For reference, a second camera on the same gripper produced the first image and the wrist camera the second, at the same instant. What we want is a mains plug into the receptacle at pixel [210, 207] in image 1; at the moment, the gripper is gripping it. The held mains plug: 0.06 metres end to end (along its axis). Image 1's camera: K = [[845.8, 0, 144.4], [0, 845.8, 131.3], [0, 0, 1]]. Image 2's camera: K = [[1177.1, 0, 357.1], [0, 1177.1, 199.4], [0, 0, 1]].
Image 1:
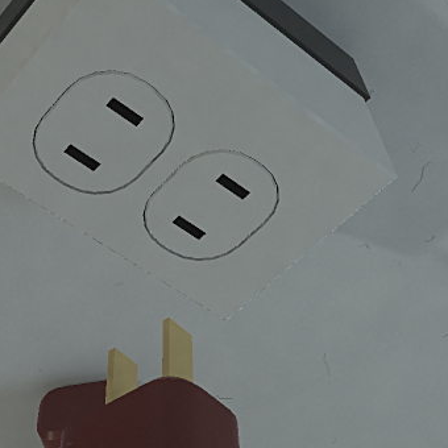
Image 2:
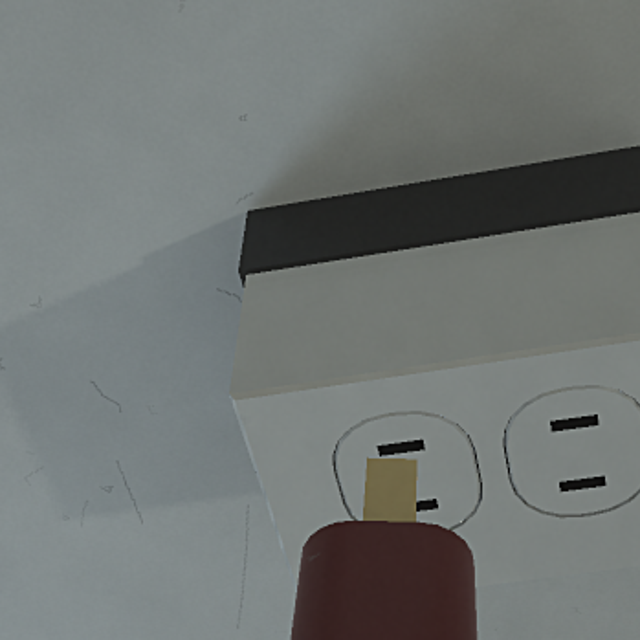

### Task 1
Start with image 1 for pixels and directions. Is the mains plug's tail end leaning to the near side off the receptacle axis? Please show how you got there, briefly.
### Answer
If it were straight, the mains plug would be seen about 46° from end-on
It's seen about 51° from end-on
Its tail end leans 51 - 46 = 5° to the far side, so its tip points to the near side
Answer: no
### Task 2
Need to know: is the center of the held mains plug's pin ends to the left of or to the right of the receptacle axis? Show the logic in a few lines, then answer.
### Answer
Tip at (149, 341), receptacle at (210, 207)
Gap along the axis ≈ 21.3 mm
Pushed straight in, it lands at (149, 262)
Its miss has a component of 63.5 px left
Scale that way ≈ 5.1 px/mm
Offset = 63.5 / 5.1 = 12.5 mm
Answer: left
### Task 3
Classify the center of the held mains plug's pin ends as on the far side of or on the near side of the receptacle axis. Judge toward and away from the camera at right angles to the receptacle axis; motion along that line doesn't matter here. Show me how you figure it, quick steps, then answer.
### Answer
Image 1: tip at (149, 341), receptacle at (210, 207)
Image 2: tip at (392, 499), receptacle at (408, 477)
Let g be the gap along the axis, d the offset away from image 1's camera, and s the offset to the right in image 1
s ≈ -12.5 mm
In image 1 it looks 22.8 mm out along the axis: 0.61 g + 0.79 d + 0.05 s = 22.8
In image 2 it looks 2.6 mm out along the axis: 0.71 g - 0.45 d + 0.54 s = 2.6
Solving: g = 21.5 mm, d = 13.1 mm
Answer: far side
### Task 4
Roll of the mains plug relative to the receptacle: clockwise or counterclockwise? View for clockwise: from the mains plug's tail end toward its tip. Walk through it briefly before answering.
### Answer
Across its tip, its midline runs from (120, 357) to (180, 324)
Matched to the receptacle, that would run from (125, 361) to (175, 321)
So it's rolled about 10° clockwise
Answer: clockwise
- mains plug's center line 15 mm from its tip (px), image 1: (148, 414)
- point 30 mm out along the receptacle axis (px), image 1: (222, 320)
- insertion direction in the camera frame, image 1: [0.00, -0.53, 0.85]
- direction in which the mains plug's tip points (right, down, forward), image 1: [0.02, -0.60, 0.80]
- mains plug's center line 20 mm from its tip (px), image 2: (387, 621)
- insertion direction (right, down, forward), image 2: [0.00, -0.53, 0.85]
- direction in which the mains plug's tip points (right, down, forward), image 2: [0.06, -0.48, 0.88]
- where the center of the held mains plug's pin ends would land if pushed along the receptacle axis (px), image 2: (389, 388)
